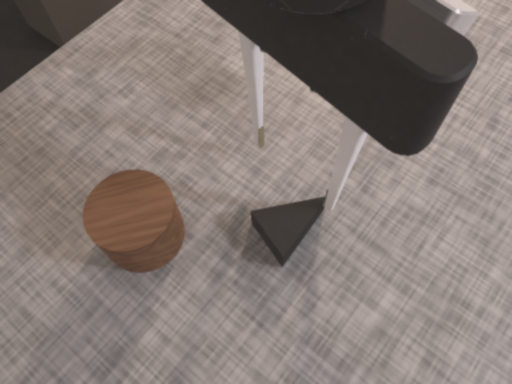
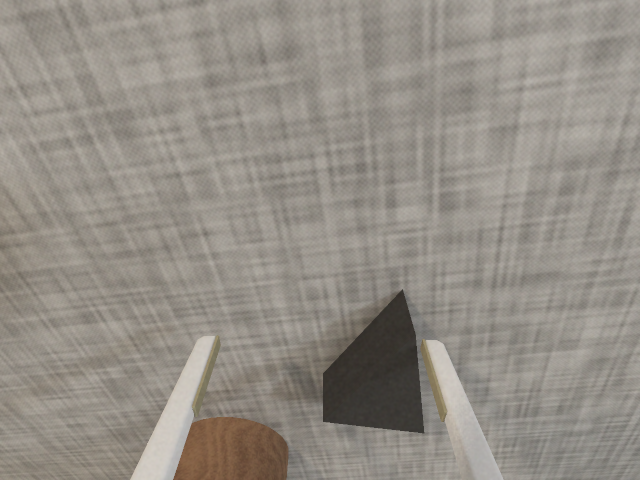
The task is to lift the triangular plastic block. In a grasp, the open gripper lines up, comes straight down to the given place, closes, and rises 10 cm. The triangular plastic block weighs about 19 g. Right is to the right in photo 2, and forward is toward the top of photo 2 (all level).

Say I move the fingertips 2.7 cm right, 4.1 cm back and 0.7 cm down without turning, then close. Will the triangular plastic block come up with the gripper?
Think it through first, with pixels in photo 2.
Open fingertips: (310, 400) and (472, 403)
Their height above the table: 1.3 cm
Way in: clear.
The fingers overlap it by 0.8 cm from their tips.
Width at the pads: 3.7 cm
Once gripped, the pads press on it about 10° from head-on.
Weight: about 19 g
Center of mass: (381, 375), 1.5 cm horizontally from the middle of where it's gripped
The pads can hold that.
Answer: Yes.

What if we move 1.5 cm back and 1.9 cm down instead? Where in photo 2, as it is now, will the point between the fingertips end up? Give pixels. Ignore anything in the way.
(321, 329)

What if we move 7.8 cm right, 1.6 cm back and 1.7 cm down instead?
(528, 338)

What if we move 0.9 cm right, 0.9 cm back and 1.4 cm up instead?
(351, 399)

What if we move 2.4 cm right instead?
(397, 342)

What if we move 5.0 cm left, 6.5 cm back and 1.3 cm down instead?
(207, 420)
